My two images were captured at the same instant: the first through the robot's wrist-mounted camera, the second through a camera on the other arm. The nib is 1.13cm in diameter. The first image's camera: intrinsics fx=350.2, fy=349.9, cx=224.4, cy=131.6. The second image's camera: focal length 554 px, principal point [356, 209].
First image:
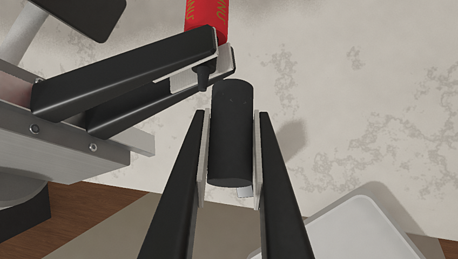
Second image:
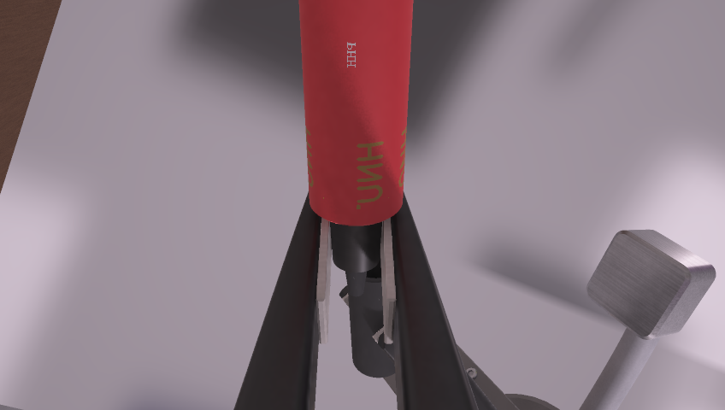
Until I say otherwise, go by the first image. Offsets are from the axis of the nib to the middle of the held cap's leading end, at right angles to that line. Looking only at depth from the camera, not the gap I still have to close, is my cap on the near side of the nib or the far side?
It's on the near side.
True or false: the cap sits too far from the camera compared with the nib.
False
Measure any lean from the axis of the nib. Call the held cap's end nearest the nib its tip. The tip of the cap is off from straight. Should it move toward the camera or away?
toward
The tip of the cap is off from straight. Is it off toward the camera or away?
away
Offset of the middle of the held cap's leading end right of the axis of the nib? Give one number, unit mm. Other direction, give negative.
+11.6
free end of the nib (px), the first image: [202, 90]
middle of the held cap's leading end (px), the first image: [232, 88]
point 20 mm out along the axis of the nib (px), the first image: [199, 137]
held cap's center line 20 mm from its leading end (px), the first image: [231, 139]
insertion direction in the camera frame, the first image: [0.04, -0.95, 0.31]
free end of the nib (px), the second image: [356, 291]
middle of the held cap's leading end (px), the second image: [375, 262]
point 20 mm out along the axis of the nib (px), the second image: [356, 354]
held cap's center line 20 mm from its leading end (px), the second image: [377, 318]
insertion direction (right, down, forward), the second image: [0.00, -0.85, -0.53]
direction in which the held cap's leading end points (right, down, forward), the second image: [-0.04, -0.83, -0.55]
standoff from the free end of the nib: 4.7 mm
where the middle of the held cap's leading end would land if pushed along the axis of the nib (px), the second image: [376, 247]
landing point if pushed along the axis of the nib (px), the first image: [233, 76]
